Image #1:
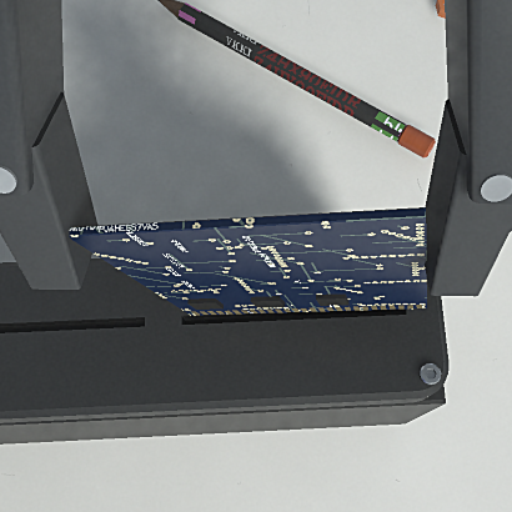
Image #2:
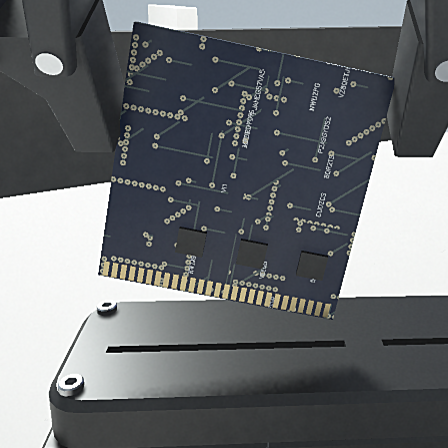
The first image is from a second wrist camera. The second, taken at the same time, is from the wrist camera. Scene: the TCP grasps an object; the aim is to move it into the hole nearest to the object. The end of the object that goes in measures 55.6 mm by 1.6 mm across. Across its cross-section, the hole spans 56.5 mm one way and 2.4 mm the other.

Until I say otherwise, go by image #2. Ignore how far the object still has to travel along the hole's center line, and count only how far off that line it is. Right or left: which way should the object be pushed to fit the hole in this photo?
It should be pushed to the right.

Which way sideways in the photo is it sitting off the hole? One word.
left

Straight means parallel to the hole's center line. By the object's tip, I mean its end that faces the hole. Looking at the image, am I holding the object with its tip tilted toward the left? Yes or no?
Yes

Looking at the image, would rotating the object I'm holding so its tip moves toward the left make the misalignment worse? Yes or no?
Yes

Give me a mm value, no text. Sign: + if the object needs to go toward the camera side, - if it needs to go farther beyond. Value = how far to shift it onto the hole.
1.8

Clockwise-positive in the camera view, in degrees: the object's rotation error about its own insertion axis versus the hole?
4°
